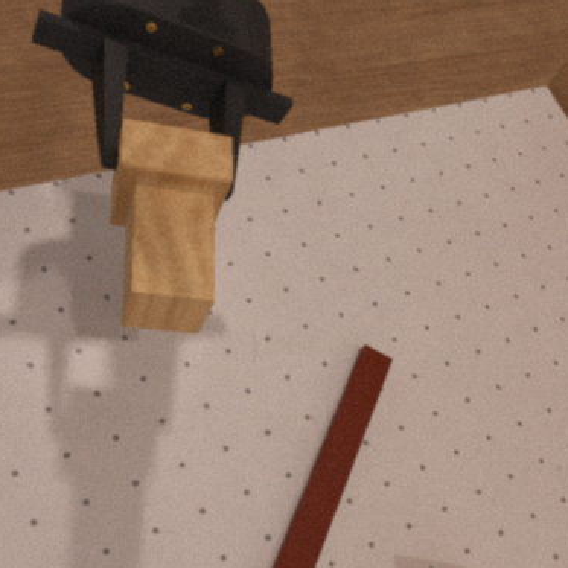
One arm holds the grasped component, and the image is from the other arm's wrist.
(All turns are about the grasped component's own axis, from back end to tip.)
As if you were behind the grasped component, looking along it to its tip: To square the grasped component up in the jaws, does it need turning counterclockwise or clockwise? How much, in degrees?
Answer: counterclockwise, 11 degrees
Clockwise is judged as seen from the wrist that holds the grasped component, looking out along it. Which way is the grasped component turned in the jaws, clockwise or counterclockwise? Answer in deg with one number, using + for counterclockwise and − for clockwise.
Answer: -11
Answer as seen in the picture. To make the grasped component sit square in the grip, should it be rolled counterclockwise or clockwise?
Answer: clockwise
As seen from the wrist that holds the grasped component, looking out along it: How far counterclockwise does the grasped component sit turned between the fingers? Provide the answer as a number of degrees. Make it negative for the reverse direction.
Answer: -11
